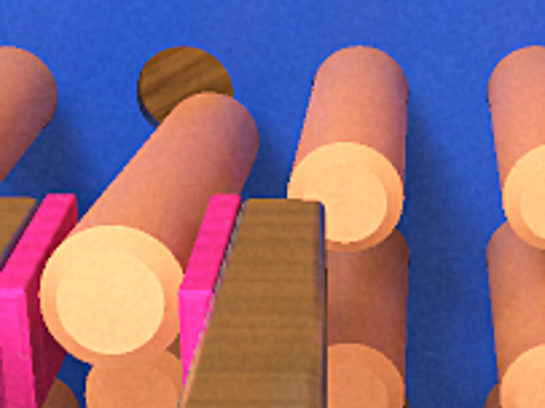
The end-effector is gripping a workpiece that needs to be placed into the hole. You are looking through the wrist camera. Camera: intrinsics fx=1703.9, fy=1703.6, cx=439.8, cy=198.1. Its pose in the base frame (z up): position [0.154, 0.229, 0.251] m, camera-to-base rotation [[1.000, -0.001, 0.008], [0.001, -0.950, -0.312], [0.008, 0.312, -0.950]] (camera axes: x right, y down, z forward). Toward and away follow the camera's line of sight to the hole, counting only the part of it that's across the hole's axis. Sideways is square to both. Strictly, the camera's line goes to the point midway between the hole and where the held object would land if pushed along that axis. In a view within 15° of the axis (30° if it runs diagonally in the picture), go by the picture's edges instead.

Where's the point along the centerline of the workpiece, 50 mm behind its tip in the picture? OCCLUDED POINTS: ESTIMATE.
[149, 240]
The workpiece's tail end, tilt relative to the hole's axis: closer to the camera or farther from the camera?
closer
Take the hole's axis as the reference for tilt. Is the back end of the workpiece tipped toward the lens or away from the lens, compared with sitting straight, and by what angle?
Toward the lens, 6°
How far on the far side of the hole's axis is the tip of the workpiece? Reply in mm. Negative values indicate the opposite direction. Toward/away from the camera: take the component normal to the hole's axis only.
2.4
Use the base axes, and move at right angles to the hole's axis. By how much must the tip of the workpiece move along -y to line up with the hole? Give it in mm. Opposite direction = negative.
-4.3
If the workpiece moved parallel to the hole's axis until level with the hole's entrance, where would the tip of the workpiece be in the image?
[215, 130]
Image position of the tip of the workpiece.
[212, 138]
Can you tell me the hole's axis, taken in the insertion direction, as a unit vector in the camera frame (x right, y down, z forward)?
[-0.01, -0.31, 0.95]
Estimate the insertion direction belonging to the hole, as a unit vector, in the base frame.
[0.00, 0.00, -1.00]
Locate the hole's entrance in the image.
[184, 93]
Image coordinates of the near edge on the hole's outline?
[204, 51]
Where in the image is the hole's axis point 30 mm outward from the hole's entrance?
[141, 174]
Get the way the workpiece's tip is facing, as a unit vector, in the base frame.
[-0.02, -0.12, -0.99]
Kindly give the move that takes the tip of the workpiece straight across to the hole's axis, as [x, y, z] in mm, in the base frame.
[-3.2, 4.3, 0.0]
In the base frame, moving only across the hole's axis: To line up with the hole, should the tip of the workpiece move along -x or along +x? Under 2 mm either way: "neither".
-x
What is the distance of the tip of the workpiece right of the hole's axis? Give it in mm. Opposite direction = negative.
4.8
